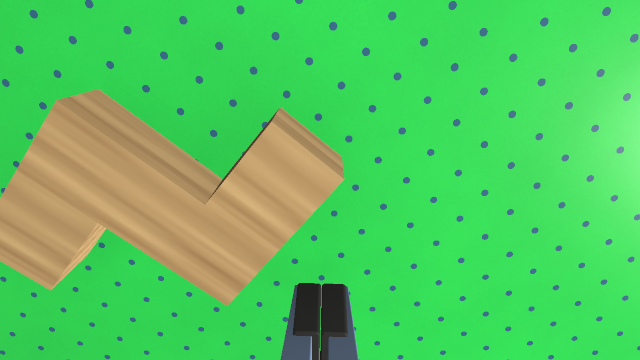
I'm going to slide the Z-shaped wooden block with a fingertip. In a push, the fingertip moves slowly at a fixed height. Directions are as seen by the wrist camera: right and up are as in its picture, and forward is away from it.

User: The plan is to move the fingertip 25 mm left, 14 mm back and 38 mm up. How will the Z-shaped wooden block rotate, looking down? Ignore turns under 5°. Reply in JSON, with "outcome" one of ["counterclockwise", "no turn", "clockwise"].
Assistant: {"outcome": "counterclockwise"}
